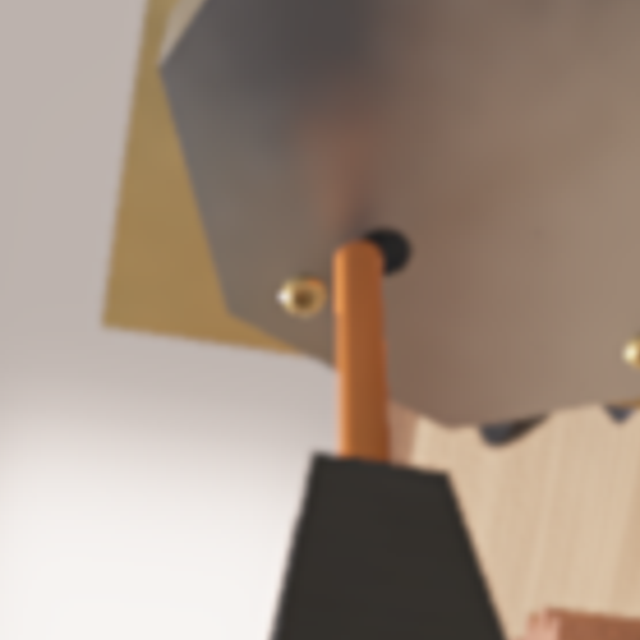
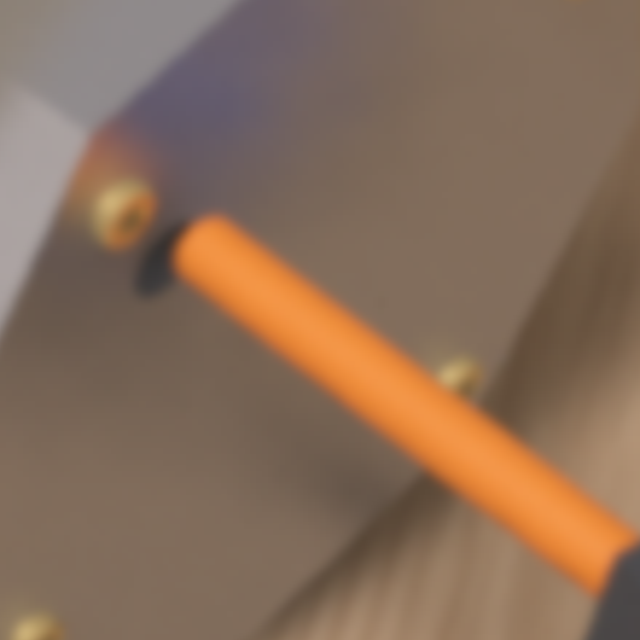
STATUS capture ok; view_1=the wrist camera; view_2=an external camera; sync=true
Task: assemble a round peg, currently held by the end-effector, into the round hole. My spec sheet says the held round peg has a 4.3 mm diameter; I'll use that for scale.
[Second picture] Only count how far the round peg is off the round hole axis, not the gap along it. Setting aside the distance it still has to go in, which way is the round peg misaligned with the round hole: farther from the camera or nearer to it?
Nearer

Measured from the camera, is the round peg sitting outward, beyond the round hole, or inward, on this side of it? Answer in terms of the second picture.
Inward

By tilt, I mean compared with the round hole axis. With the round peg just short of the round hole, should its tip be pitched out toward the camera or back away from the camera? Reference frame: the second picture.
Out toward the camera

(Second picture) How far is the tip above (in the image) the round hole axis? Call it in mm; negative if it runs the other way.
2

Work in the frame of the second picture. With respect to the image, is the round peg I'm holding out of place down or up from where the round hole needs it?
up

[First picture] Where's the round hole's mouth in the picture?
(384, 252)

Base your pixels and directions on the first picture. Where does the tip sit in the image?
(358, 257)

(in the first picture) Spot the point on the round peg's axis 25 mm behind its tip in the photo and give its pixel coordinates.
(364, 418)

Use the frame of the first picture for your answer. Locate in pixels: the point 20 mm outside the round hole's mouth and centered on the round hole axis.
(393, 365)

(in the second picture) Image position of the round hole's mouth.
(166, 260)

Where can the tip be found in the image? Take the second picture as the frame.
(198, 243)

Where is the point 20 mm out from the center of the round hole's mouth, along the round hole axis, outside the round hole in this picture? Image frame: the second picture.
(413, 437)

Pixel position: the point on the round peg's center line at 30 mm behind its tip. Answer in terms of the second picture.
(567, 528)

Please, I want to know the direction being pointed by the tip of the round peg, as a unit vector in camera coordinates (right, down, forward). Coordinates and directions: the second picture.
[-0.61, -0.59, 0.53]

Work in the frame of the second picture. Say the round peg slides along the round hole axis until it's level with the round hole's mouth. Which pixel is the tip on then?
(174, 226)

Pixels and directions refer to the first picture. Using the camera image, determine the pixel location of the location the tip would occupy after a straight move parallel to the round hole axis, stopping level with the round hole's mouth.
(358, 247)
